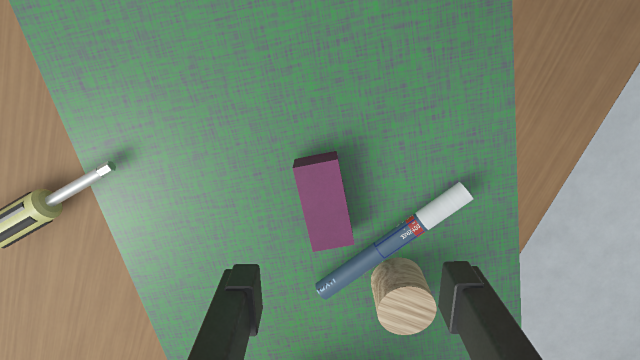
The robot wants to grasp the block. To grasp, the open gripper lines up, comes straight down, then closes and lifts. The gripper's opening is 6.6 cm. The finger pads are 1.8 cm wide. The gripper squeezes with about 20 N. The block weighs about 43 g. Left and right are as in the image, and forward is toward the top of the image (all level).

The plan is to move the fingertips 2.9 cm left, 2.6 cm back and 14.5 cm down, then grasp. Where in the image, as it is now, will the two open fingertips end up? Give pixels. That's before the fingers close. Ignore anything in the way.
(252, 199) and (340, 197)

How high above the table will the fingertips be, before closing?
0.8 cm

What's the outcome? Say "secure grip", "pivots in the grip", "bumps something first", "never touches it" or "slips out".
bumps something first
